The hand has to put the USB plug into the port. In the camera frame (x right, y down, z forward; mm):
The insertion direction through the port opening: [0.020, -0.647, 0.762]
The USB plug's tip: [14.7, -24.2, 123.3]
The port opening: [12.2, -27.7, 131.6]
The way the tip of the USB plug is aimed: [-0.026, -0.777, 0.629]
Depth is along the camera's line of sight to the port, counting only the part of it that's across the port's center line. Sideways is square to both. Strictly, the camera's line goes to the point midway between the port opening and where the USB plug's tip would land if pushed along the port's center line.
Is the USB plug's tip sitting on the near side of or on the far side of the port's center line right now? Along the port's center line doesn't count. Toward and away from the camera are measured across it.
Near side

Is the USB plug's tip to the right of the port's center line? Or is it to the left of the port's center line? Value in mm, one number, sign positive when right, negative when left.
3

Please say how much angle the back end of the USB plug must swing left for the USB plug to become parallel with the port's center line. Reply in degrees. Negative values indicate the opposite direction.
1

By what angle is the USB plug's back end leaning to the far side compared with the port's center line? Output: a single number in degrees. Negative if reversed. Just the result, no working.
11
